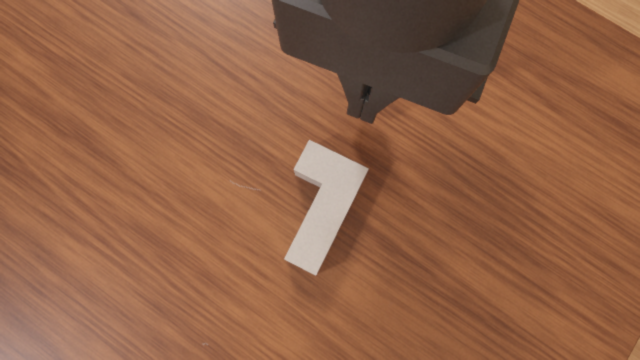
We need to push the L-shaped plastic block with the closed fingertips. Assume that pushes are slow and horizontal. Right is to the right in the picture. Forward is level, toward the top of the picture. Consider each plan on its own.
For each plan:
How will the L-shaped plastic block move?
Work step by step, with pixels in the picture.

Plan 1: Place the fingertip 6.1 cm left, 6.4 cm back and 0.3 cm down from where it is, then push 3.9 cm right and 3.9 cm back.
Center of mass: (324, 203)
Path: (271, 204) to (331, 265)
Looking along the push, its line passes 2.5 cm right of the center of mass.
Pushing on the right turns it counterclockwise.
Answer: It slides, and turns counterclockwise by about 40° (seen from above).

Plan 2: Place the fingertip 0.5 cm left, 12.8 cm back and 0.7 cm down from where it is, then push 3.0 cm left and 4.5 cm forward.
Center of mass: (324, 203)
Path: (358, 304) to (311, 233)
Looking along the push, its line passes 1.8 cm left of the center of mass.
Pushing on the left turns it clockwise.
Answer: It slides, and turns clockwise by about 30° (seen from above).

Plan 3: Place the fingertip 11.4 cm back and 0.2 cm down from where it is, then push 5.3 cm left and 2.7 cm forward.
Center of mass: (324, 203)
Path: (365, 283) to (282, 240)
Looking along the push, its line passes 3.4 cm left of the center of mass.
Pushing on the left turns it clockwise.
Answer: It slides, and turns clockwise by about 45° (seen from above).

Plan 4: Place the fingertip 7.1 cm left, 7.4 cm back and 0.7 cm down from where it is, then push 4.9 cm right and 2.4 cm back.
Center of mass: (324, 203)
Path: (256, 220) to (330, 257)
Looking along the push, its line passes 3.0 cm right of the center of mass.
Pushing on the right turns it counterclockwise.
Answer: It slides, and turns counterclockwise by about 40° (seen from above).
